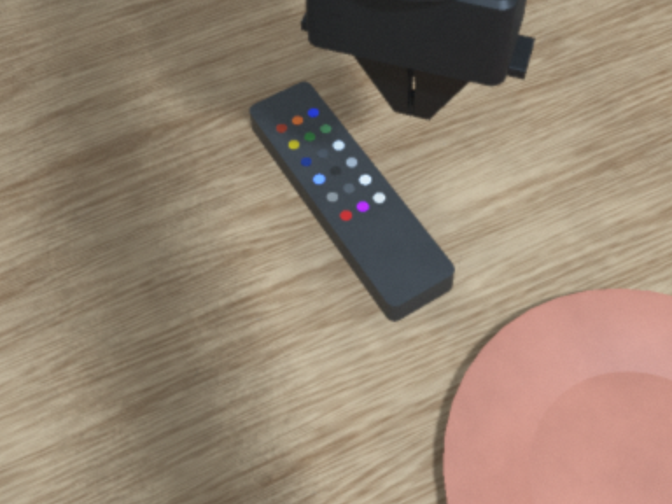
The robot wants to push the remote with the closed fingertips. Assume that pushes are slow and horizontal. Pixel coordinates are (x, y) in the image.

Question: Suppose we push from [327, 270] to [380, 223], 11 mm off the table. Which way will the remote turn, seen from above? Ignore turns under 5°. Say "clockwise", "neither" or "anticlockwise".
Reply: anticlockwise
